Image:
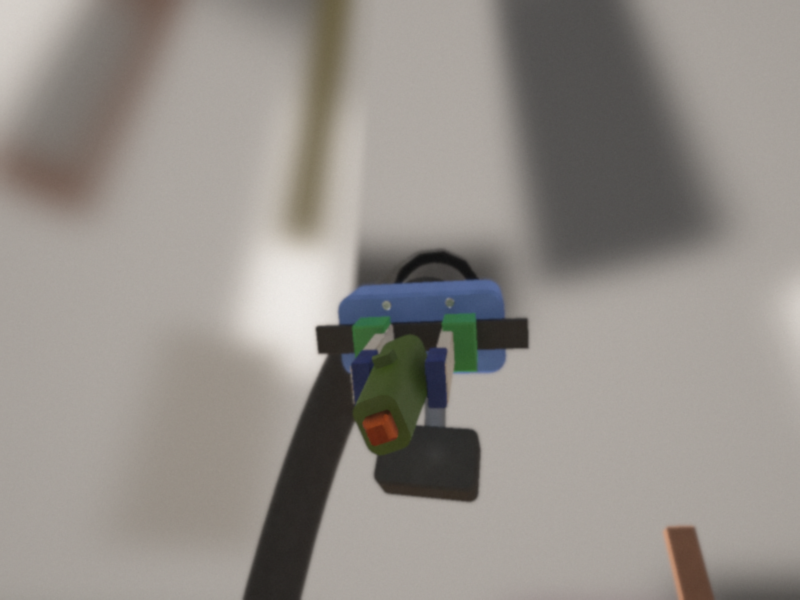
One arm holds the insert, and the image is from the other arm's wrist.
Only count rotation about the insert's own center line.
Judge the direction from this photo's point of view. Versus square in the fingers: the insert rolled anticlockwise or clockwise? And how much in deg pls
18.7 degrees anticlockwise
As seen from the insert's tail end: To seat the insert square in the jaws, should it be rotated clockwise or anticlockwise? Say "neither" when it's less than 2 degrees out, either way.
Anticlockwise
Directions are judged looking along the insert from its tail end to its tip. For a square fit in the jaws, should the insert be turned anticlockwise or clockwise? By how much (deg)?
18.7 degrees anticlockwise
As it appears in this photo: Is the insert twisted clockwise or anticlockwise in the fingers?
Anticlockwise
